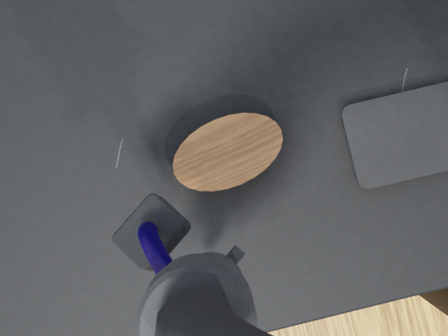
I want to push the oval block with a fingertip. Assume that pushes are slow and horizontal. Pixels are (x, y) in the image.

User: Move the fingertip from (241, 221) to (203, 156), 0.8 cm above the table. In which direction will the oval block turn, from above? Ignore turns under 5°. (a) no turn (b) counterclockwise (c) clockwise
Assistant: c
